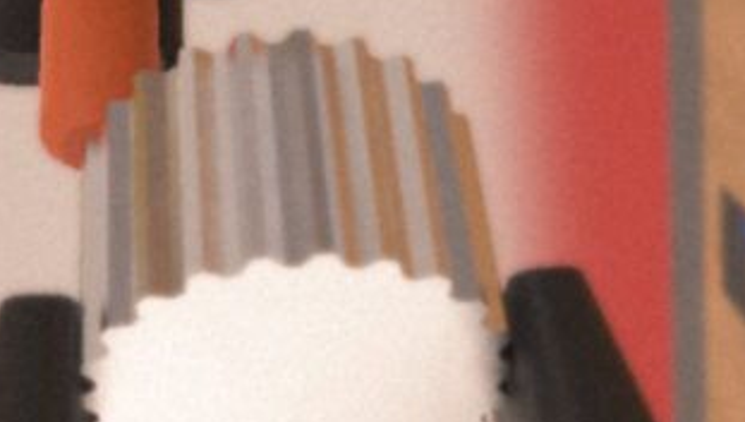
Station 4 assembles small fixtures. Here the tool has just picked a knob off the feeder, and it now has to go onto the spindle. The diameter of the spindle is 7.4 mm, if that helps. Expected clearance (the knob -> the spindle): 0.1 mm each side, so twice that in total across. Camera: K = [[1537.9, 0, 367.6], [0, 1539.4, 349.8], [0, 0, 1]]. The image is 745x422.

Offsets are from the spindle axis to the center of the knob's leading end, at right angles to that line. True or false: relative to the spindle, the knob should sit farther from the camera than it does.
False
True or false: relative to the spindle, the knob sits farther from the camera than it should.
True
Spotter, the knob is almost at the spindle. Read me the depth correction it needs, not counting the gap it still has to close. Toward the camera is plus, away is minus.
+2.7 mm
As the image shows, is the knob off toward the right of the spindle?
Yes
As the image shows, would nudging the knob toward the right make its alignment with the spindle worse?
Yes
